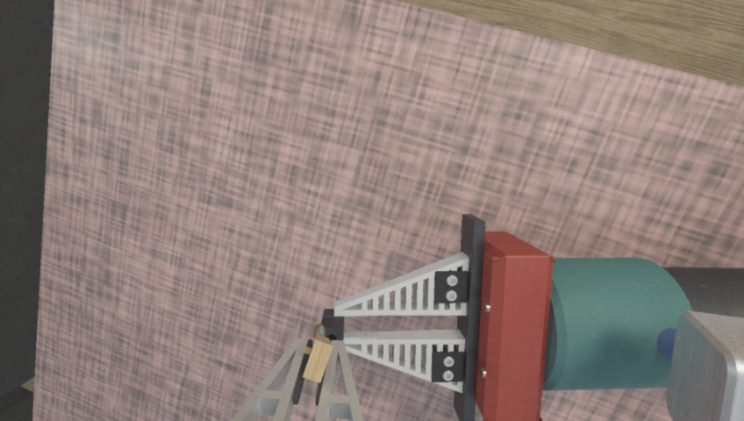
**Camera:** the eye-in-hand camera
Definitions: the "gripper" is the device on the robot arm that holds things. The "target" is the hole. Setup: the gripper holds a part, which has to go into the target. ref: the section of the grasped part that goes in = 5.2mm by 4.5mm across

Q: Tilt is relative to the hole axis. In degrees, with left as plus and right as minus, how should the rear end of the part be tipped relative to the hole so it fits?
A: +3°
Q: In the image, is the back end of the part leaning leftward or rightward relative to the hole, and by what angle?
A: Rightward, 3°
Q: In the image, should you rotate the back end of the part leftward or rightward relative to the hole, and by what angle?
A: Leftward, 3°
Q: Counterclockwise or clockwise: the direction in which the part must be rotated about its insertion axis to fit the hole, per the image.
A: counterclockwise
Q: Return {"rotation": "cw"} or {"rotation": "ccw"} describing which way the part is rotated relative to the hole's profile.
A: {"rotation": "cw"}
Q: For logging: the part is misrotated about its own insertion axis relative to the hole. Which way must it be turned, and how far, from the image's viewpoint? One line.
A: counterclockwise 20 degrees
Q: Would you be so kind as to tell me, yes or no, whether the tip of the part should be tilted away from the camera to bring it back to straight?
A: No
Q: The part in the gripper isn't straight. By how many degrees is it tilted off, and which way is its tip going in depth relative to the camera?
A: 15°, tip away from the camera
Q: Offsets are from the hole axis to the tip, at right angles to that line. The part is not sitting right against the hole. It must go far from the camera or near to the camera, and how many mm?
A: Far from the camera, by 5.2 mm.
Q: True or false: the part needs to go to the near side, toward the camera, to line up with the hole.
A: False
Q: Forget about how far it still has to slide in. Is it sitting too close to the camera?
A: Yes
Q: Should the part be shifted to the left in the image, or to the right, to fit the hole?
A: It should be shifted to the right.
